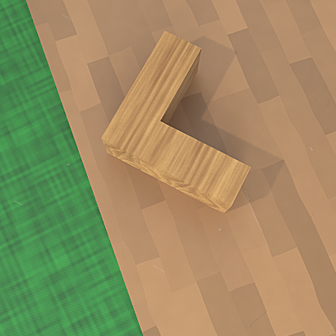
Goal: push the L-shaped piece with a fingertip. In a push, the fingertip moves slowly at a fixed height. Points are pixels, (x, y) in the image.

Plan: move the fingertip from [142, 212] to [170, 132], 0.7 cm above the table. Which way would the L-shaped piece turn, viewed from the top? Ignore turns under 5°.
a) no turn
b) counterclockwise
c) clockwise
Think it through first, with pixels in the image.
In the image, it goes mostly up.
The center of mass is at [169, 130].
The push's line passes through the center of mass.
Pushing up, through the center of mass, slides it with almost no turn.
Answer: a
